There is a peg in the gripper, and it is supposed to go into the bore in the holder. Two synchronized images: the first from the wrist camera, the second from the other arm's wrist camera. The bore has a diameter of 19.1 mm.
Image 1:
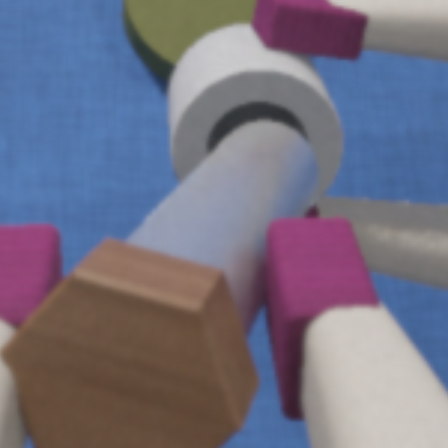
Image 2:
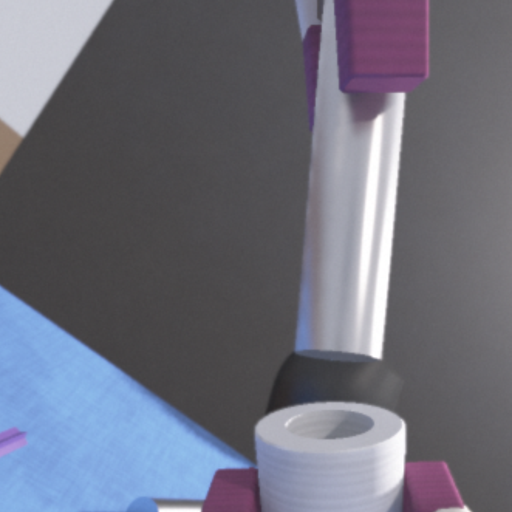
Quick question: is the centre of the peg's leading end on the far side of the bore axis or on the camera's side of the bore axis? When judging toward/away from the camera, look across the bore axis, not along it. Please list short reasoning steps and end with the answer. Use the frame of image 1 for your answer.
Image 1: tip at (265, 172), bore at (257, 150)
Image 2: tip at (337, 356), bore at (329, 423)
Let g be the gap along the axis, d the offset away from image 1's camera, and s the offset to the right in image 1
s ≈ 0.4 mm
In image 1 it looks 4.0 mm out along the axis: 0.41 g + 0.91 d = 4.0
In image 2 it looks 13.8 mm out along the axis: 0.94 g - 0.14 d - 0.3 s = 13.8
Solving: g = 14.5 mm, d = -2.1 mm
Answer: camera's side
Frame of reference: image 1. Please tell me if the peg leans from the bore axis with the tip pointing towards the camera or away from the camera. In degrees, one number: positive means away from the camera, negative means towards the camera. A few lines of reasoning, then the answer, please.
Tip at (265, 172)
50 mm back along its center line: (195, 274)
If it were straight, that would be at (309, 343)
The difference has a component of 81.4 px towards the camera
At about 7.04 px/mm, that's 81.4 / 7.04 = 11.6 mm
Its tail end leans asin(11.6 / 50) = 13° that way, so its tip points away from the camera
Answer: 13
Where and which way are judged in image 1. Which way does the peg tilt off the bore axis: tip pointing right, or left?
right
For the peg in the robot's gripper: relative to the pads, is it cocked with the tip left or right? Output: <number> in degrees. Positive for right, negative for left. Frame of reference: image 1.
16
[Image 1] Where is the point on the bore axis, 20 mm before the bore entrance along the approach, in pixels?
(269, 198)
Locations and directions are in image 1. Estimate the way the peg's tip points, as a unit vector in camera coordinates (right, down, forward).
[0.22, -0.22, 0.95]
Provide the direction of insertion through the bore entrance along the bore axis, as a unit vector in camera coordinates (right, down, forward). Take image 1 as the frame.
[-0.05, -0.39, 0.92]
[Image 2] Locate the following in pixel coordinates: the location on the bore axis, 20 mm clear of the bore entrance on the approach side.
(327, 329)
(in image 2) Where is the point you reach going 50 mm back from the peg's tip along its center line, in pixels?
(359, 109)
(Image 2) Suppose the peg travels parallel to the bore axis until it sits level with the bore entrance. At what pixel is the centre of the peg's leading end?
(339, 422)
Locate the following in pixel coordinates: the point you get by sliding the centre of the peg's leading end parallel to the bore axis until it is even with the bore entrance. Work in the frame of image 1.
(257, 139)
